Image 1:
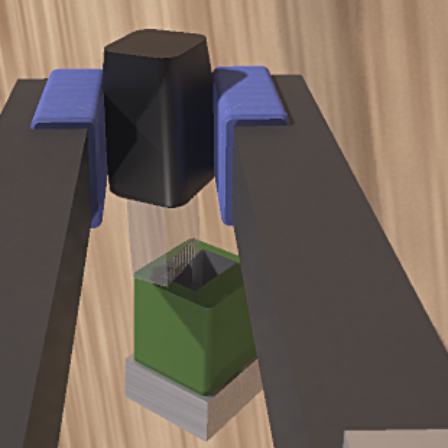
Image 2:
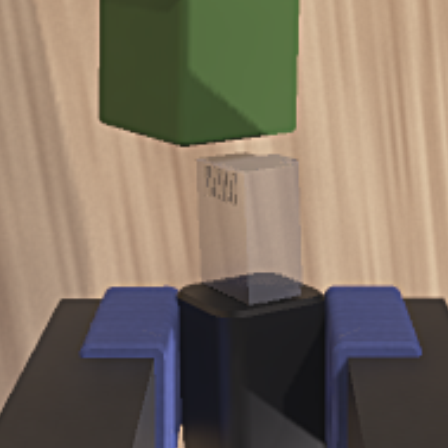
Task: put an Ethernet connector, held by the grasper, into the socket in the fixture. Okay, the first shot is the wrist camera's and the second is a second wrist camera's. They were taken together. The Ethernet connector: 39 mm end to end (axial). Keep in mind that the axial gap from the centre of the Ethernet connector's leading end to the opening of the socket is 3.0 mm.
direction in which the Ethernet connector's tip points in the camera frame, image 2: [-0.03, -0.99, -0.14]
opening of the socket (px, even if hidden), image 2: (196, 127)
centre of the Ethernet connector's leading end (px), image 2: (245, 161)

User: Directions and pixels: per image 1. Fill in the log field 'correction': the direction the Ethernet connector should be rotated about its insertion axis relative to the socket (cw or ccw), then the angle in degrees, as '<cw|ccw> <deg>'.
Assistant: cw 10

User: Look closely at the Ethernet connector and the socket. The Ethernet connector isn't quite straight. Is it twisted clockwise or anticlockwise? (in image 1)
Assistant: anticlockwise
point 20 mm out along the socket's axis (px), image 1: (202, 161)

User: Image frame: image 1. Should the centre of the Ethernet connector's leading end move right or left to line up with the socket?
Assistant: right

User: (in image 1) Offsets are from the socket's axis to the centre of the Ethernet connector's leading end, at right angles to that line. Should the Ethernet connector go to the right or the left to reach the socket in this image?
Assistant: The right

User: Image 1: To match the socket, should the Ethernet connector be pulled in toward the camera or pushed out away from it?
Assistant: Pushed out

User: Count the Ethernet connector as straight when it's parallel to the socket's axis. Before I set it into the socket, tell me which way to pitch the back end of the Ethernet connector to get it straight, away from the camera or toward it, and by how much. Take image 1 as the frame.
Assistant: Away from the camera by 2°

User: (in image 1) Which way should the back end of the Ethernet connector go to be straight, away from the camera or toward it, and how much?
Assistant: Away from the camera, 2 degrees.
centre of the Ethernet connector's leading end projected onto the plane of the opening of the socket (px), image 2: (245, 135)
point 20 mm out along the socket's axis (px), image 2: (193, 294)
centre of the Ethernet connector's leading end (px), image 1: (167, 265)
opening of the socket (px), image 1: (199, 268)
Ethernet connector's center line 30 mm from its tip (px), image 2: (254, 416)
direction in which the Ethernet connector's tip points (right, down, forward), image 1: [0.05, 0.94, 0.34]
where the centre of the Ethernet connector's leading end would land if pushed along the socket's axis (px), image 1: (166, 281)

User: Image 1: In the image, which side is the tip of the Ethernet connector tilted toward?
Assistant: Right

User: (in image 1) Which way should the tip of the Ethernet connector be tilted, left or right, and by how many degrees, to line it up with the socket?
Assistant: Left, 3 degrees
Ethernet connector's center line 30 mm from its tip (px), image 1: (158, 97)

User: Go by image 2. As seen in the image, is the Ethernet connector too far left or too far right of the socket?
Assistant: Too far right

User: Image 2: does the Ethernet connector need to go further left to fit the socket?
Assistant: yes
